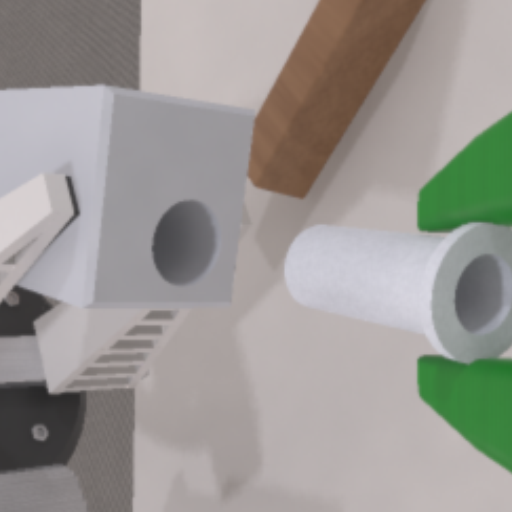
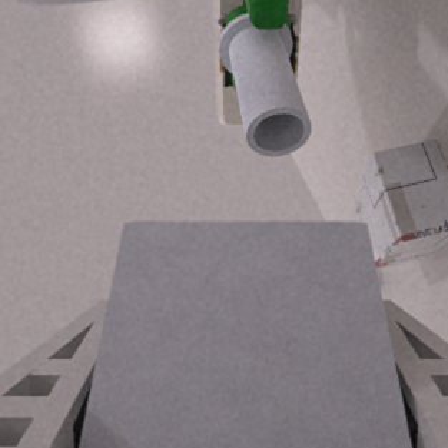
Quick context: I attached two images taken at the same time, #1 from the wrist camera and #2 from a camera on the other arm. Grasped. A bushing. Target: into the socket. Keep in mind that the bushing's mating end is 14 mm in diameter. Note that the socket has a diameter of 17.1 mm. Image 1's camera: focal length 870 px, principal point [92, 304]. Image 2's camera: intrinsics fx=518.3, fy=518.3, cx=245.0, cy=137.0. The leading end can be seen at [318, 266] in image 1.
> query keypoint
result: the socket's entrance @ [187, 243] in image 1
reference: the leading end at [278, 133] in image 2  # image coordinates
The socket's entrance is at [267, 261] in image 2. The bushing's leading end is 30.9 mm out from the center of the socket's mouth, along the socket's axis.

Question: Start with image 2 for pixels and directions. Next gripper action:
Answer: Tilt the bushing's tail end 8° right, pivoting on its leading end. Shift the bushing 3.3 mm left. Then slide it straight in.

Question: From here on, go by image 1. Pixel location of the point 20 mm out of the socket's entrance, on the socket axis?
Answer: [258, 257]

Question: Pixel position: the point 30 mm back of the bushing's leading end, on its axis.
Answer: [462, 290]

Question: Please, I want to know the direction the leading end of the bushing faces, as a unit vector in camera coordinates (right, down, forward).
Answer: [-0.42, -0.15, 0.90]

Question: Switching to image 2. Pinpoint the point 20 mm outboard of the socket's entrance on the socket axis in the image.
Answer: [264, 171]

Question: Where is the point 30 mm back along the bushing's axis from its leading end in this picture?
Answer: [257, 52]

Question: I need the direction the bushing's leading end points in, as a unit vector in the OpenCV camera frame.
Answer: [0.14, 0.68, -0.72]

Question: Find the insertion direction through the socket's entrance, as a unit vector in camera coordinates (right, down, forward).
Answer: [0.00, 0.71, -0.70]

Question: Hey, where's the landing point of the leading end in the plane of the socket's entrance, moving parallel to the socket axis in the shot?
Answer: [287, 262]

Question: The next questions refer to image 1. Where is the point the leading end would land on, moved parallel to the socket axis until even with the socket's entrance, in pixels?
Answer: [200, 243]

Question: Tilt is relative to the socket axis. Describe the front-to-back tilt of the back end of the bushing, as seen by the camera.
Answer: Leaning toward the camera

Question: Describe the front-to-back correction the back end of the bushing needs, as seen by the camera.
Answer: Leaning away from the camera

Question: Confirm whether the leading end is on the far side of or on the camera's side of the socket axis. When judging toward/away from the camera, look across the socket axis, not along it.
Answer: Far side

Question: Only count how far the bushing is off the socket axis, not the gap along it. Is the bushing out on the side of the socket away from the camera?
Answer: Yes
